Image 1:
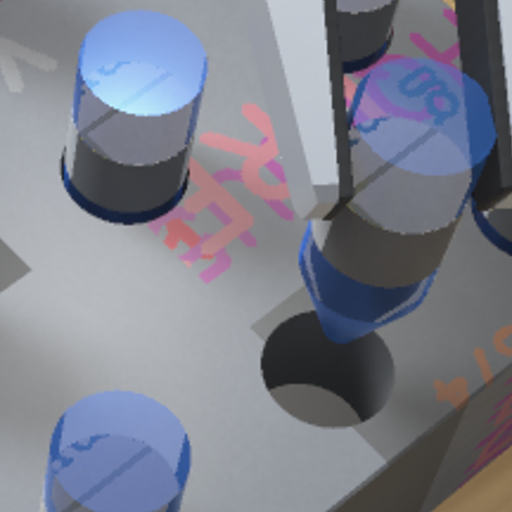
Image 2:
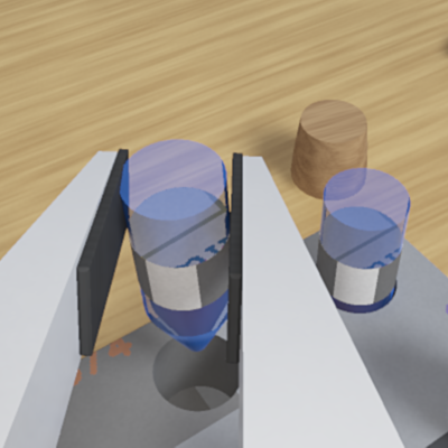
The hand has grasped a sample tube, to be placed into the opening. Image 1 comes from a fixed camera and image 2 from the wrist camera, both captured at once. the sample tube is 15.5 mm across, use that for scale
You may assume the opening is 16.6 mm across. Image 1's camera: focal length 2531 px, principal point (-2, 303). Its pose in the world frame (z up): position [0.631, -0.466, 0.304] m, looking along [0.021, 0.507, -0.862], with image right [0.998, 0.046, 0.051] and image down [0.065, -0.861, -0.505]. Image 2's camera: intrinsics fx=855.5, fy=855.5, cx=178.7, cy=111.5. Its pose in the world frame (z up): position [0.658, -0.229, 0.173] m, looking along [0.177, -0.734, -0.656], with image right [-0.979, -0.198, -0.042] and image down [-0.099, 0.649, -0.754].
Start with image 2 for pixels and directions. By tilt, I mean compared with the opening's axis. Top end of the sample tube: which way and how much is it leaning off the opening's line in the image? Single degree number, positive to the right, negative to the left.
-3°
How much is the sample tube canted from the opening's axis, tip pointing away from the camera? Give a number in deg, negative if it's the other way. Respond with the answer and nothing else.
2
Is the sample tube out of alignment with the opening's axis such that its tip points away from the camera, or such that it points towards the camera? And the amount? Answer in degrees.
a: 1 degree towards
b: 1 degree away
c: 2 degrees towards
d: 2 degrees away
d
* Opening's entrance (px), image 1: (327, 368)
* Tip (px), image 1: (339, 329)
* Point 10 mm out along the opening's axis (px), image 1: (341, 327)
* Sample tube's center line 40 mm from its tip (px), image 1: (419, 130)
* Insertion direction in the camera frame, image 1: [-0.05, 0.51, 0.86]
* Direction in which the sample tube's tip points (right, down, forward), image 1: [-0.10, 0.54, 0.84]
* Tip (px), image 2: (196, 341)
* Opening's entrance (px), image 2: (197, 369)
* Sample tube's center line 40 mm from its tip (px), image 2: (174, 190)
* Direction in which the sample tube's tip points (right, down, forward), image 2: [0.09, 0.73, 0.68]
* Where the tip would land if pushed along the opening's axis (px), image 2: (197, 370)
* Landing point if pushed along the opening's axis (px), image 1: (327, 367)
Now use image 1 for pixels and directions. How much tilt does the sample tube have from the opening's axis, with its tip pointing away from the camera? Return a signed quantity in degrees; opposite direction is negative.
-3
